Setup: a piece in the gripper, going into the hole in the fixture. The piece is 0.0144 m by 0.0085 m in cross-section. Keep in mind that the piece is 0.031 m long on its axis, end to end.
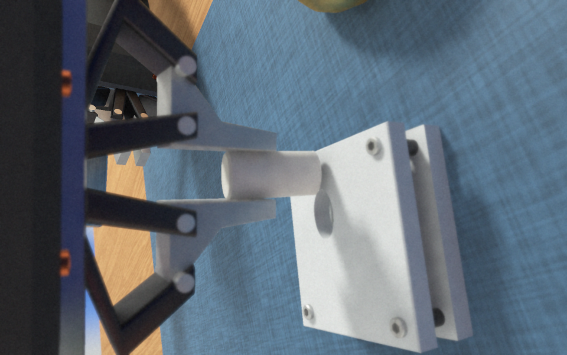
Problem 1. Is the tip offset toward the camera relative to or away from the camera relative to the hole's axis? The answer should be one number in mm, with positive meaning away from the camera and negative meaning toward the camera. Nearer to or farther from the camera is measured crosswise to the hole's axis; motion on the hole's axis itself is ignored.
0.3
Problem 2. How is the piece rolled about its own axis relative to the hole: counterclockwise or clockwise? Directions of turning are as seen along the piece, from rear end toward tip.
clockwise
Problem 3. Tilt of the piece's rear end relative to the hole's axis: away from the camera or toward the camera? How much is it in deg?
away, 4°
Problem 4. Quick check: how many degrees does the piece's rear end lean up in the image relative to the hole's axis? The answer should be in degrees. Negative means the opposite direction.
-1
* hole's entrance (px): (323, 214)
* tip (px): (315, 173)
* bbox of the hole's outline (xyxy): [313, 189, 333, 239]
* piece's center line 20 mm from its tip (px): (259, 174)
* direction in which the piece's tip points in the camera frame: [0.89, -0.03, 0.45]
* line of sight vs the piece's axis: 58°
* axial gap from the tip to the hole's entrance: 2.2 mm
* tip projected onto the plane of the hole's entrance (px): (321, 173)
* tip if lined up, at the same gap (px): (317, 214)
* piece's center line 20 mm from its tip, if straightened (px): (261, 173)
